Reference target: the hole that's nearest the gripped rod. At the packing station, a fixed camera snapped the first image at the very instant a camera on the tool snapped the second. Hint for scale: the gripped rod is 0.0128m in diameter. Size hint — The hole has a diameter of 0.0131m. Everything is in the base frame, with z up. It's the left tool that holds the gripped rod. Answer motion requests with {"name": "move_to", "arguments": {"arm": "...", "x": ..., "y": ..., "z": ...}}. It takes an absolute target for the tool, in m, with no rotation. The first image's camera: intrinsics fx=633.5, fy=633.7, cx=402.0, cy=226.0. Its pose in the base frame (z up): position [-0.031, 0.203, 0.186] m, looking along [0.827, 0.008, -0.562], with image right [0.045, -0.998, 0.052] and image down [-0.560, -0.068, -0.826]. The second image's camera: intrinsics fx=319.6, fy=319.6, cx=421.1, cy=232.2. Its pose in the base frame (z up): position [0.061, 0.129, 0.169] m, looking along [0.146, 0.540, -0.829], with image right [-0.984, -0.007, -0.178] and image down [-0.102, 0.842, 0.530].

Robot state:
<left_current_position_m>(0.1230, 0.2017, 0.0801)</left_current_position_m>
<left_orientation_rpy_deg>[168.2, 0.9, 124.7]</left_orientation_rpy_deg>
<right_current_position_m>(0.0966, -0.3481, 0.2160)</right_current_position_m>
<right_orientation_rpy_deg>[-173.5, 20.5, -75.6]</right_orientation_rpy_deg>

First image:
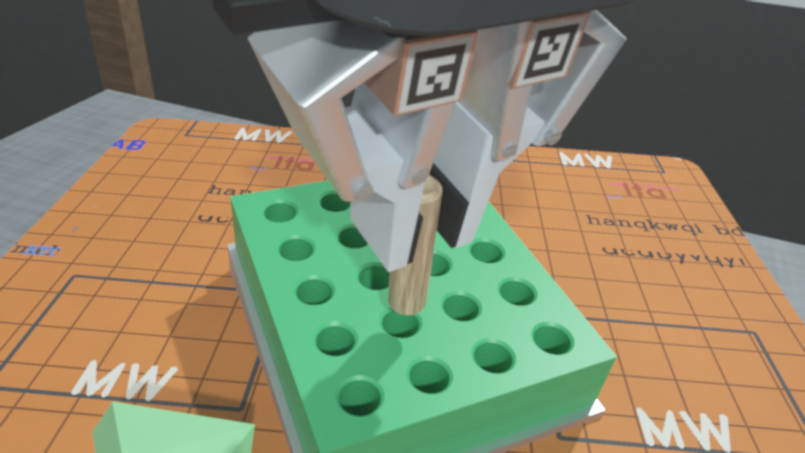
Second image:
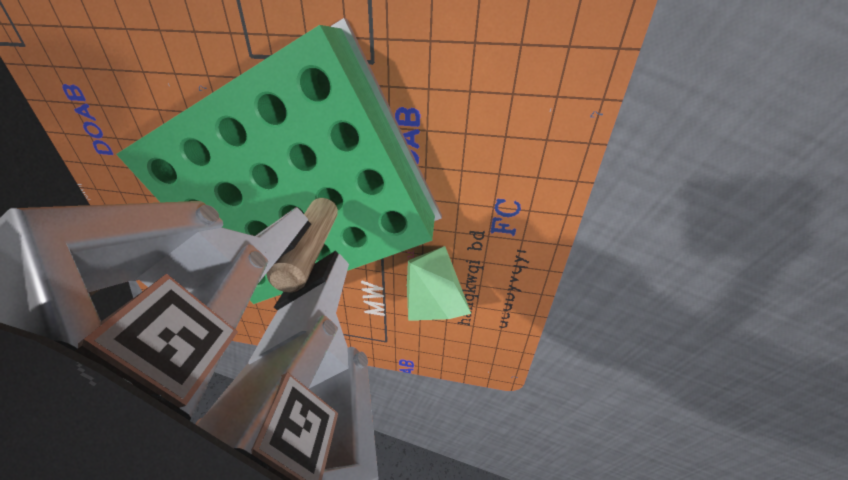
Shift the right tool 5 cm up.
{"name": "move_to", "arguments": {"arm": "right", "x": 0.0966, "y": -0.3481, "z": 0.2660}}

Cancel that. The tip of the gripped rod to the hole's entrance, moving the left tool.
{"name": "move_to", "arguments": {"arm": "left", "x": 0.1256, "y": 0.2033, "z": 0.0692}}
